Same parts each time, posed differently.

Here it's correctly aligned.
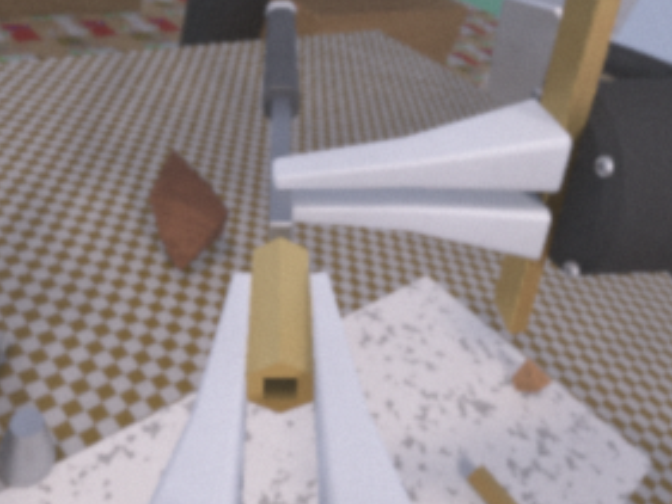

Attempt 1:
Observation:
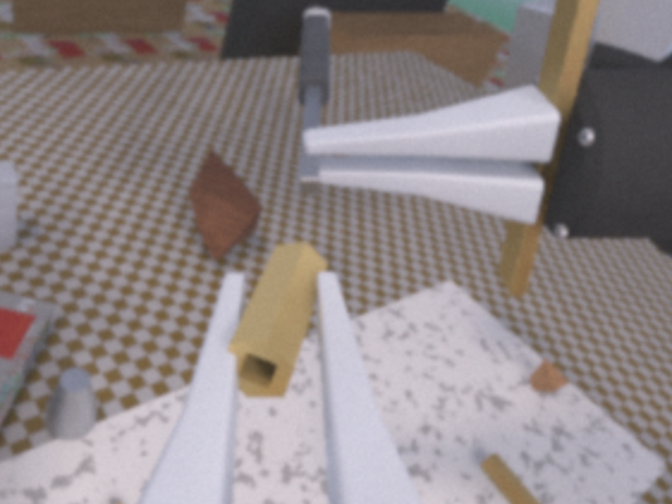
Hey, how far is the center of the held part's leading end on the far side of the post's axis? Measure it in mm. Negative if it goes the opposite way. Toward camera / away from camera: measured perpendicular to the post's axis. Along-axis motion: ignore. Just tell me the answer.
-3.5

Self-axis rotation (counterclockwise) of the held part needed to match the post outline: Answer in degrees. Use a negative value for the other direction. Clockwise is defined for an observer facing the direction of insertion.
15

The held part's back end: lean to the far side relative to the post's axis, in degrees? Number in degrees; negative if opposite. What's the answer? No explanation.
-6

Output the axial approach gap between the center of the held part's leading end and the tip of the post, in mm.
44.3 mm

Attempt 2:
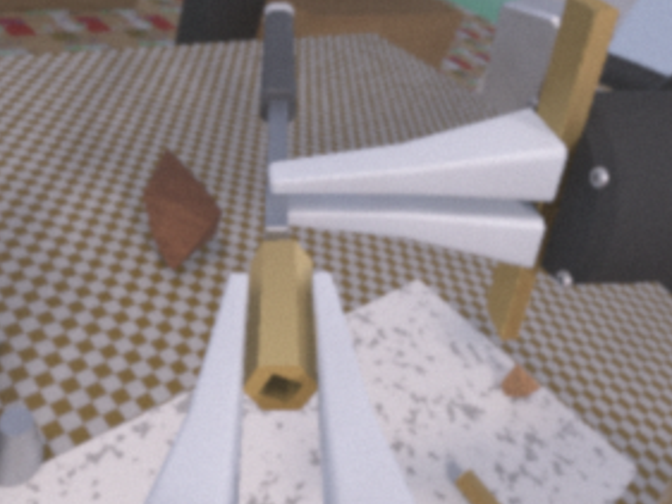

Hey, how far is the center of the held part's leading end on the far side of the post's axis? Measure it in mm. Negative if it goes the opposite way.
-1.1

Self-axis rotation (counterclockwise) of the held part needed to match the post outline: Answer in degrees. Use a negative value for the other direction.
26

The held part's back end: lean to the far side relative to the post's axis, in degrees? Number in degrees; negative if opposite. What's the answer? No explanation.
0

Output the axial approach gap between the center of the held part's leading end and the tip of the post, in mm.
10.6 mm

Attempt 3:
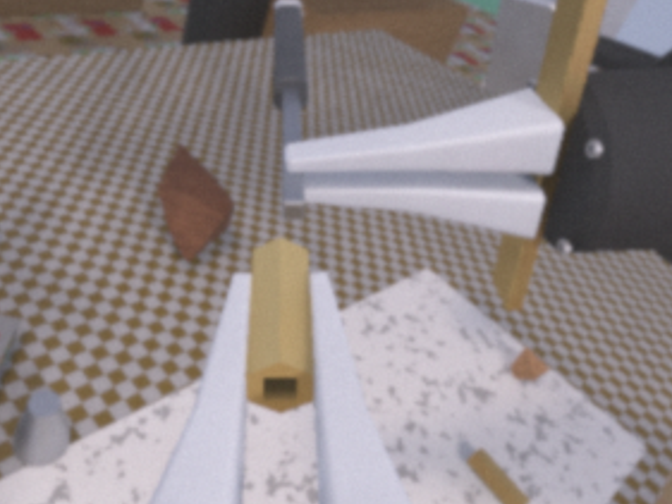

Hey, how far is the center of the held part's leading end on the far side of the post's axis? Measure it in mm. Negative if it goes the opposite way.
-2.5

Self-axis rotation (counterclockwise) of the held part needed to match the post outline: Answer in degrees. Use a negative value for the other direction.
0

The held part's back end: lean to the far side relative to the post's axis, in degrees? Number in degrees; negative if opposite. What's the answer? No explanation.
0

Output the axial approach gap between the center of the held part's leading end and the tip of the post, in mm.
24.5 mm

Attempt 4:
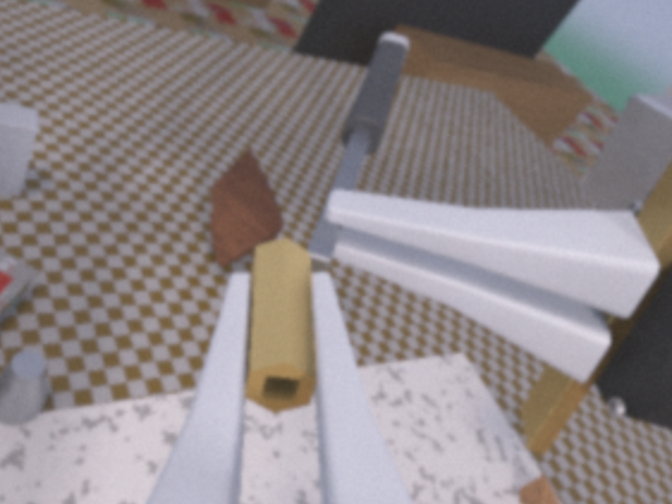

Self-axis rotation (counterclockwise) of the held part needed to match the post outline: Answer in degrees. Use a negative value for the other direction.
-1

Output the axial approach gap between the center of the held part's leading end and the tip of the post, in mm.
1.8 mm

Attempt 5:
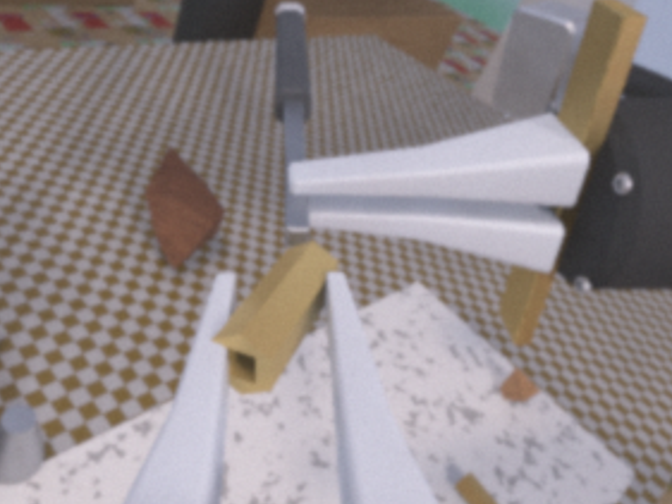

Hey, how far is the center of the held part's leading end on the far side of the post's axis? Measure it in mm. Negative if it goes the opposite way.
0.6

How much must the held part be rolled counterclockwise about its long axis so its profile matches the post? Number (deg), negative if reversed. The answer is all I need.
-2

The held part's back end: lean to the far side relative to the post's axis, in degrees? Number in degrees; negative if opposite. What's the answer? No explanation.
-9

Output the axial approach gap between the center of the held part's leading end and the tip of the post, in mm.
10.7 mm

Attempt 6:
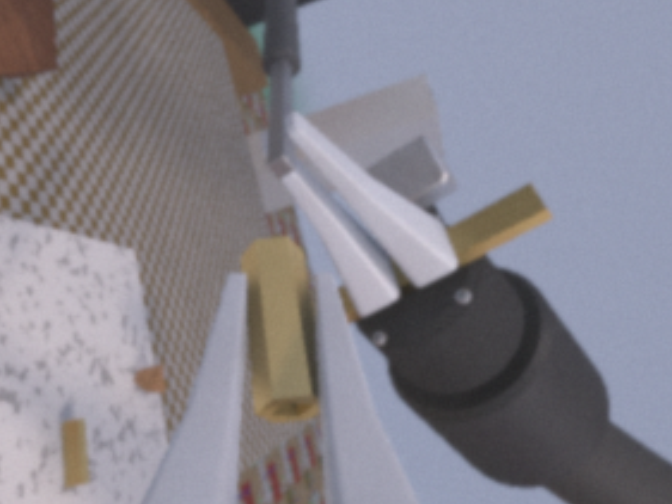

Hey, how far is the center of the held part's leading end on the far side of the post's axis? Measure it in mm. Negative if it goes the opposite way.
1.8

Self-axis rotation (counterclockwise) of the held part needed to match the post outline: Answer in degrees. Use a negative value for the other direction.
-24

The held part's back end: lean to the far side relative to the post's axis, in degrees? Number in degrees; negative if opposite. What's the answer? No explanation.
17

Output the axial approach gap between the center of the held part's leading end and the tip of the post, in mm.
37.0 mm

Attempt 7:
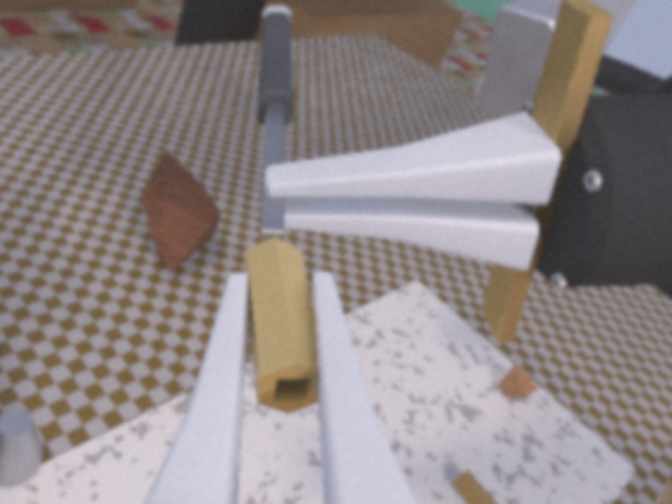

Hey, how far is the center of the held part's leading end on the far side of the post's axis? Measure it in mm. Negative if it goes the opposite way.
-2.5

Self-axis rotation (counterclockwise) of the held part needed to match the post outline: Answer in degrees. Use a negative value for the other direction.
5

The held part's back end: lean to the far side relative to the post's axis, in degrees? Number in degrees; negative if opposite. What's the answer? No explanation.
1

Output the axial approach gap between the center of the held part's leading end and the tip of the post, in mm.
11.0 mm
